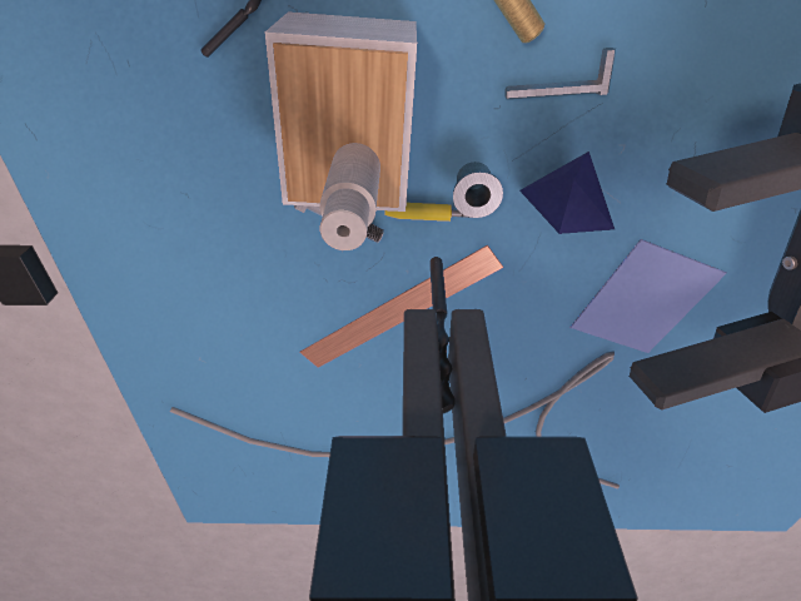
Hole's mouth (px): (343, 231)
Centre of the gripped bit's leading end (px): (436, 261)
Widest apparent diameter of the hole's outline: 13 px
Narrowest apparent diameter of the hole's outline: 11 px
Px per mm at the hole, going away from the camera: 2.9
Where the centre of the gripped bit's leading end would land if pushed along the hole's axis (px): (434, 243)
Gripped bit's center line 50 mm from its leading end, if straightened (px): (445, 393)
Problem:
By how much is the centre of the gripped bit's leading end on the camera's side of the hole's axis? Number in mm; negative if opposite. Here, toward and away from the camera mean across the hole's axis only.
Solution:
-2
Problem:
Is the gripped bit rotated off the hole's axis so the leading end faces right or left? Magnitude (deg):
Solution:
0.0°
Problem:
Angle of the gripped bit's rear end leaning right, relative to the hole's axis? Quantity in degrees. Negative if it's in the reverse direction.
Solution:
0.0
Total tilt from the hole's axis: 0.0°
